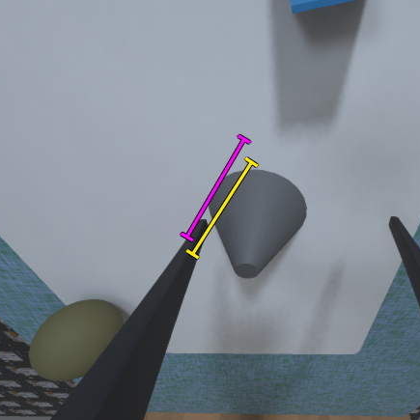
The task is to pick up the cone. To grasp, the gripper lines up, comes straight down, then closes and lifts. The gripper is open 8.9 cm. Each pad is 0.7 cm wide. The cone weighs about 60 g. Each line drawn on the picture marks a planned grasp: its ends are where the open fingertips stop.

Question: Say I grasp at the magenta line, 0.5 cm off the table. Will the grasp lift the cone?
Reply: No
